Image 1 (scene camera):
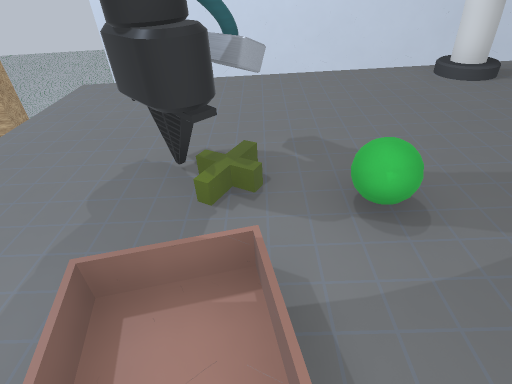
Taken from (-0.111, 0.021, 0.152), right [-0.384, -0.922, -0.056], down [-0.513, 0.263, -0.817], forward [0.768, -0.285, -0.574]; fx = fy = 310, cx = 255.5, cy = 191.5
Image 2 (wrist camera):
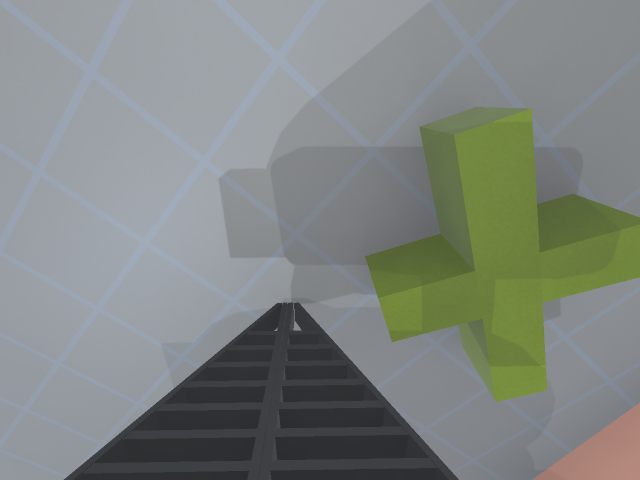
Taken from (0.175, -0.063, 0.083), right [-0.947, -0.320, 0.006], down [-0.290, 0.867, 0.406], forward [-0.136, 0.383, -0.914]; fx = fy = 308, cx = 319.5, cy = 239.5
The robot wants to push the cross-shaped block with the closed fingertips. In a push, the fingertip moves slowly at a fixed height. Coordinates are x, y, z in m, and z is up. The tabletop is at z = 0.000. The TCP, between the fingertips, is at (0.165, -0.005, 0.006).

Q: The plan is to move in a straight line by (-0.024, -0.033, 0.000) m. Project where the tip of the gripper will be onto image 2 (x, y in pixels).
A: (407, 240)

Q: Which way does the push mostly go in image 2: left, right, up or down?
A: right

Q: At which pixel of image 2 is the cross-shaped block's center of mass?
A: (486, 264)

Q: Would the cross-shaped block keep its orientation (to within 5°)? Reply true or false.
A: false

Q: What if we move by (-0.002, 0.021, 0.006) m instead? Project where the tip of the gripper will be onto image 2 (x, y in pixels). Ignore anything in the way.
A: (274, 375)

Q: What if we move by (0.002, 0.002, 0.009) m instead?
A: (276, 334)
